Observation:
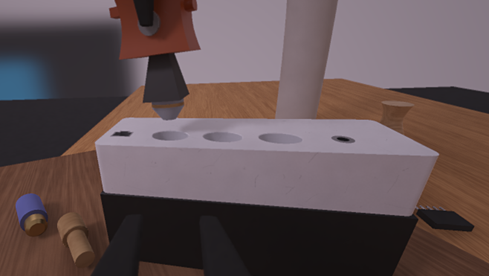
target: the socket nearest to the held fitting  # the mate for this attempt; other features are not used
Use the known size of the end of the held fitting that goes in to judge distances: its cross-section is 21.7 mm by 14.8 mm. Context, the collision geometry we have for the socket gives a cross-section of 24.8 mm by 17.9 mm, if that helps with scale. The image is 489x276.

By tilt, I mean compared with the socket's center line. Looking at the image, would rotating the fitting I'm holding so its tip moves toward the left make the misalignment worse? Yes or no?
No
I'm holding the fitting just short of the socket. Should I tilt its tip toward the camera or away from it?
Away from the camera.
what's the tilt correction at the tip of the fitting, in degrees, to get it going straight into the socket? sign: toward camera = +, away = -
-4°
